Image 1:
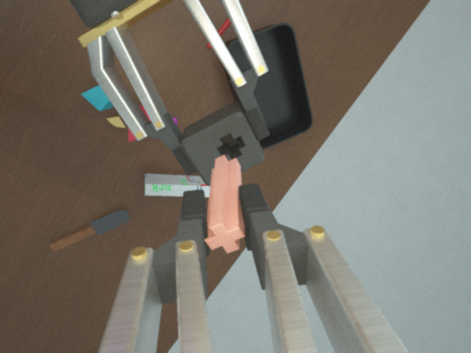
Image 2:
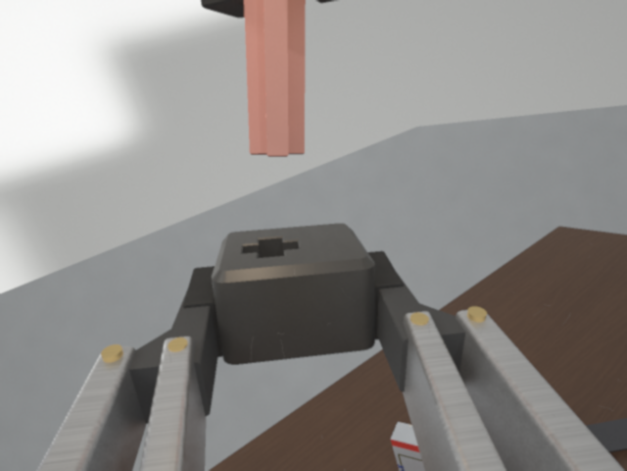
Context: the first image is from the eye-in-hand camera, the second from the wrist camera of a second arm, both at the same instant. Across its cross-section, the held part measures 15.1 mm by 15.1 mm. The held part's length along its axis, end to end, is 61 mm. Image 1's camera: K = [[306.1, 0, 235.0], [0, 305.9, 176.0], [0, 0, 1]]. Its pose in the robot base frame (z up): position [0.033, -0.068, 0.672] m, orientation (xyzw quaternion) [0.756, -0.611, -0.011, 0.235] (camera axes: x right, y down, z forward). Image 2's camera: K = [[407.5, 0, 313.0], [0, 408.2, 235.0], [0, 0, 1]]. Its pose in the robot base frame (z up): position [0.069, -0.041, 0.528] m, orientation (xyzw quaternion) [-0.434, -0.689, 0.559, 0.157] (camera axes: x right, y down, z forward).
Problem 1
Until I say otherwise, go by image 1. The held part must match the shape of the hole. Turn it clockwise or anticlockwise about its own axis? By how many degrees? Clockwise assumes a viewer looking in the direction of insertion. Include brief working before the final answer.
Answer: Across its tip, its midline runs from (215, 172) to (237, 161)
Matched to the hole, that would run from (215, 172) to (237, 161)
So it's rolled about 0°
Answer: 0°

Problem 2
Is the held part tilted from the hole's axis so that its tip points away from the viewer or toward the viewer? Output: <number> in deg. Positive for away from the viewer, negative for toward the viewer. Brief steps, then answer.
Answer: If it were straight, the held part would be seen about 26° from end-on
It's seen about 28° from end-on
Its back end leans 28 - 26 = 2° away from the viewer, so its tip points toward the viewer
Answer: -2

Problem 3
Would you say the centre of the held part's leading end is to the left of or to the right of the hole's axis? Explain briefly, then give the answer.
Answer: Tip at (226, 167), hole at (231, 147)
Gap along the axis ≈ 28.2 mm
Pushed straight in, it lands at (224, 147)
Its miss has a component of 7.0 px to the left
Scale that way ≈ 1.55 px/mm
Offset = 7.0 / 1.55 = 4.5 mm
Answer: Left

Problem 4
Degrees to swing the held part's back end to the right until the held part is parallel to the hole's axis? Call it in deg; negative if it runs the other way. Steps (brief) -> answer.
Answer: Tip at (226, 167)
50 mm back along its center line: (225, 222)
If it were straight, that would be at (231, 219)
The difference has a component of 7.1 px to the left
At about 2.36 px/mm, that's 7.1 / 2.36 = 3.0 mm
Its back end leans asin(3.0 / 50) = 3° that way, so its tip points to the right
Answer: 3

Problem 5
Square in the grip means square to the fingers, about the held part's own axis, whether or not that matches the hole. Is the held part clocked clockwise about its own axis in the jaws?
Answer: No
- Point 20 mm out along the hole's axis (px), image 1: (233, 160)
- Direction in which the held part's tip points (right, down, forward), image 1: [-0.02, -0.50, 0.87]
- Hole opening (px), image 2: (270, 246)
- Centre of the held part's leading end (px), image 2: (277, 153)
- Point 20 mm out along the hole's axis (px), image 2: (264, 182)
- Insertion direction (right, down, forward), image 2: [0.05, 0.95, 0.32]
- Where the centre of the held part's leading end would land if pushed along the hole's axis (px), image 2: (284, 247)

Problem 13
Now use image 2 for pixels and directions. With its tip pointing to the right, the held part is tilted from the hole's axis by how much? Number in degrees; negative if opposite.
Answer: -4

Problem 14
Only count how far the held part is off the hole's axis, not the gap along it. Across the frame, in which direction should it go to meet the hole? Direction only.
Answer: left
